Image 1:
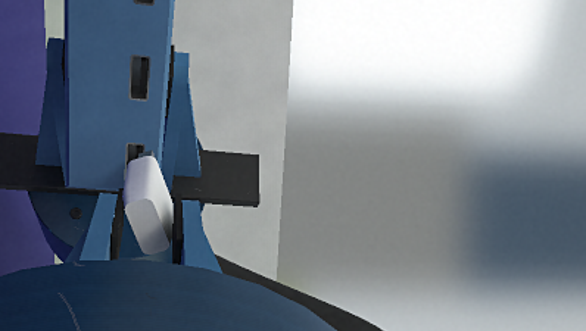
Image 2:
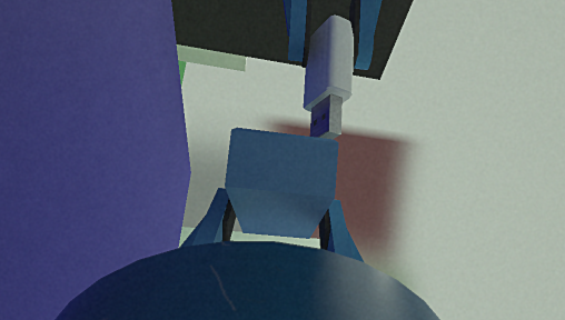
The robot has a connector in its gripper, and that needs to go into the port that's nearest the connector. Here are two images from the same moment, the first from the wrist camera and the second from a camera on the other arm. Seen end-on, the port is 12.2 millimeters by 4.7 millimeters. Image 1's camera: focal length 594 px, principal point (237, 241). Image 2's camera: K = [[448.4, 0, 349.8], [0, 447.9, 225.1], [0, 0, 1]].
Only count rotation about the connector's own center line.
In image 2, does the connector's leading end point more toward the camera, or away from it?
toward
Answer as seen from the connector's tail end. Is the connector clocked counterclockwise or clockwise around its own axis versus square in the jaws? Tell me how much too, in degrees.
23 degrees counterclockwise
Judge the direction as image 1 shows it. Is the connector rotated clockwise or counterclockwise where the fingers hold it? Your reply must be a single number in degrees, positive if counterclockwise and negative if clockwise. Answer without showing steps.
23
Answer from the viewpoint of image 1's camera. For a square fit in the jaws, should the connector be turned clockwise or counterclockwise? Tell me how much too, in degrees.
23 degrees clockwise
